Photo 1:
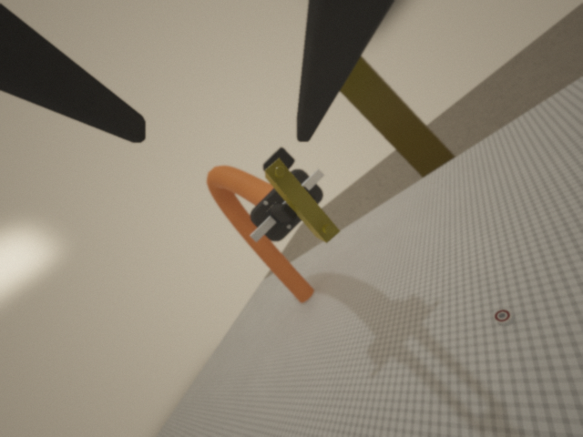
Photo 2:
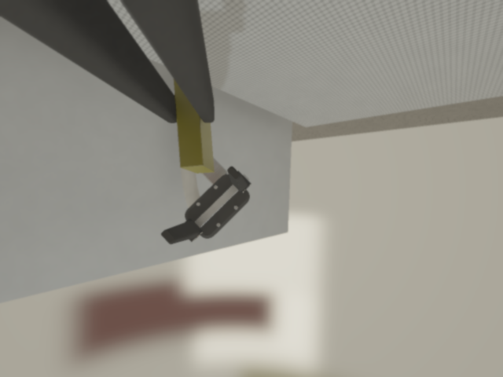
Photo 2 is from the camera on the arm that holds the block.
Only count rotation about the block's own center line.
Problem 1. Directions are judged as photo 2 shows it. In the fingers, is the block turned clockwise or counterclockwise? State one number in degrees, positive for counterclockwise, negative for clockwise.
3.8

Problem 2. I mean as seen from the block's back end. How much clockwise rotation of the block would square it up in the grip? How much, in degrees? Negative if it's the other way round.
3.8

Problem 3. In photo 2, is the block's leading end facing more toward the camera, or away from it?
away

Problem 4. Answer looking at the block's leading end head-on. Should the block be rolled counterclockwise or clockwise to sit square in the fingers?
counterclockwise
